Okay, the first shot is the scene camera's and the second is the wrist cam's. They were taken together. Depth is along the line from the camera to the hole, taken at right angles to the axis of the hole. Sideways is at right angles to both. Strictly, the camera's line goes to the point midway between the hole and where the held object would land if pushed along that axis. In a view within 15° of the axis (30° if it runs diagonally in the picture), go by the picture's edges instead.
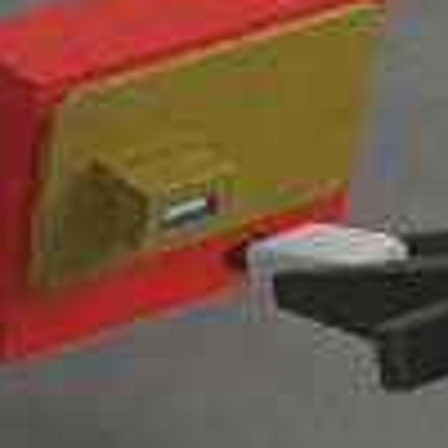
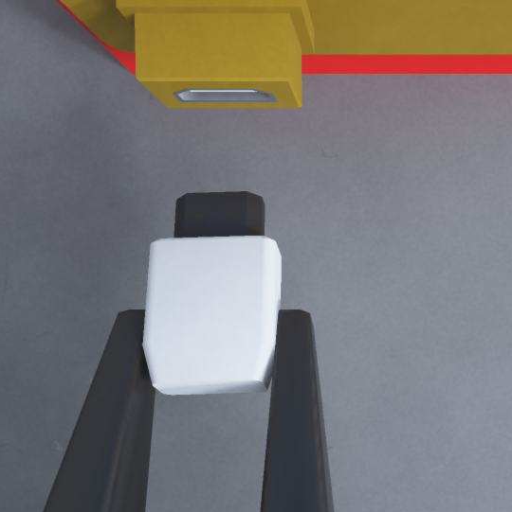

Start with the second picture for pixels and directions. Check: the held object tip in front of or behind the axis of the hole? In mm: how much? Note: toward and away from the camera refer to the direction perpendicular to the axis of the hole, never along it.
0.1 mm in front
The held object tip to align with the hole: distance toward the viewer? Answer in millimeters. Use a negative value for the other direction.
-0.1
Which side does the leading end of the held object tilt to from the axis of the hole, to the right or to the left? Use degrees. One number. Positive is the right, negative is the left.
3
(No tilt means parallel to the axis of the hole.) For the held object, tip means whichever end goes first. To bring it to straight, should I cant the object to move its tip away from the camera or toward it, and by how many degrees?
Tip toward the camera, 20°
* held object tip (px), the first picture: (247, 248)
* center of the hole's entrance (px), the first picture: (188, 211)
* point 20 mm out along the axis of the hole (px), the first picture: (262, 256)
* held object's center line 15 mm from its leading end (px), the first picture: (306, 258)
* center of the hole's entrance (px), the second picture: (224, 95)
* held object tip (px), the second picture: (219, 198)
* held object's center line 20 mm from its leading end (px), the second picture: (214, 312)
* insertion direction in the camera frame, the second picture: [0.00, -1.00, -0.06]
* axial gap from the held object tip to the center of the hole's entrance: 16.7 mm
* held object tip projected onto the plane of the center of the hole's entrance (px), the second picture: (218, 94)
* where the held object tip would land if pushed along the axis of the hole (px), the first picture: (185, 210)
